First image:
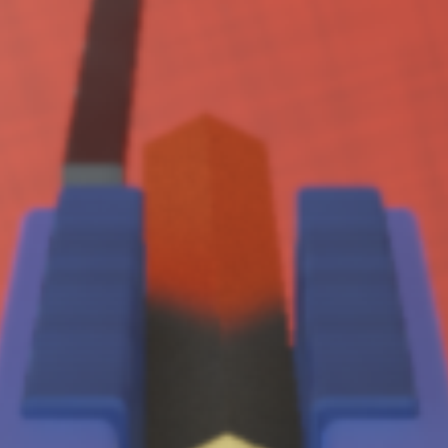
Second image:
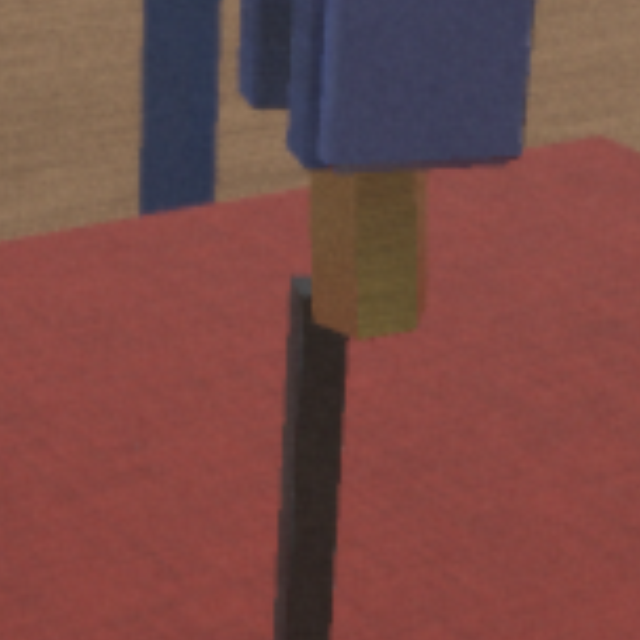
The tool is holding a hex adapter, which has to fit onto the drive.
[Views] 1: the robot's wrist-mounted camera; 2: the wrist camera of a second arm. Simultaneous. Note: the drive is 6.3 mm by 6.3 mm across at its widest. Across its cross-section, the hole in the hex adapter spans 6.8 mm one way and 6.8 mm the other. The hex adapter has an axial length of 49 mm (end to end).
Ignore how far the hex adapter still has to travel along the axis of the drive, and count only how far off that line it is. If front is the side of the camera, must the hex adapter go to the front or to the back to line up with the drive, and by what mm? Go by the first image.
To the back, 3.7 mm.
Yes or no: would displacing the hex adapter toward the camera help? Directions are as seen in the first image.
No
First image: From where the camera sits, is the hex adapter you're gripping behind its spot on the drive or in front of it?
In front
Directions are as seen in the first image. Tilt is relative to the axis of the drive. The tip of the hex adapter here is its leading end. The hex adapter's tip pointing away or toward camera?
toward
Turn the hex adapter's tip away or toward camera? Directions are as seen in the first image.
away
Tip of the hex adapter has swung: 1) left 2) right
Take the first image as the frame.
1
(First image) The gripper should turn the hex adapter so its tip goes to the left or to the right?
So the tip goes to the right.
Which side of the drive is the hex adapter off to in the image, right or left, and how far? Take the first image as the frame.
Right, 11.5 mm
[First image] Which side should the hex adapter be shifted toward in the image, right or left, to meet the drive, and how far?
Left, 11.5 mm
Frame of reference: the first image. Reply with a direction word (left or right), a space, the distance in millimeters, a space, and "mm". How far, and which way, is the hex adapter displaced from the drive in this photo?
right 11.5 mm
